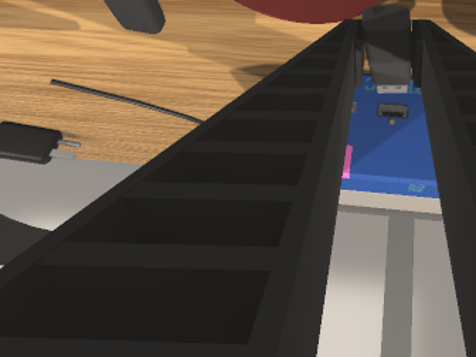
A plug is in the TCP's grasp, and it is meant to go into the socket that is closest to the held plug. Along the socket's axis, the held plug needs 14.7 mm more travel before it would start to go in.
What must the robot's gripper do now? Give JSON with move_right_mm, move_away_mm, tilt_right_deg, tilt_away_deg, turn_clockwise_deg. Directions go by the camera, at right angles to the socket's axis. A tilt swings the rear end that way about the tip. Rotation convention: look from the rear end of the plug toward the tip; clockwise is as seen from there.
{"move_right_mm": 0.9, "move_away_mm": -4.4, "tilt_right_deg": 4, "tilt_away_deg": 0, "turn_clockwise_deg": 4}
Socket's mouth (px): [392, 110]
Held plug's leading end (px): [392, 88]
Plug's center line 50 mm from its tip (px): [386, 21]
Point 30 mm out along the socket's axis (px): [394, 83]
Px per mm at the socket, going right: 2.3
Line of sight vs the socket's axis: 19°
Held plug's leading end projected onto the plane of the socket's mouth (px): [391, 100]
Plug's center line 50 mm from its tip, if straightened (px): [396, 23]
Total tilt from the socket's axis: 4°
